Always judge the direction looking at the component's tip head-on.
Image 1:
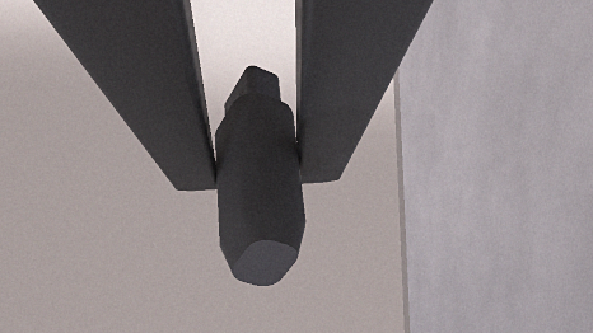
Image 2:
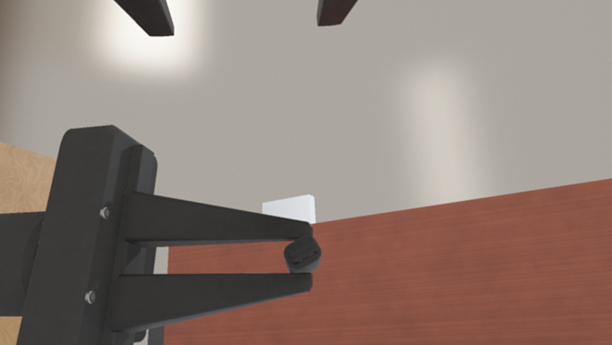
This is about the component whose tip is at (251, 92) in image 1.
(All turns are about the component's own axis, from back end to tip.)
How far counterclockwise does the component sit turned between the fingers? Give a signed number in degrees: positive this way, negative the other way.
30.1
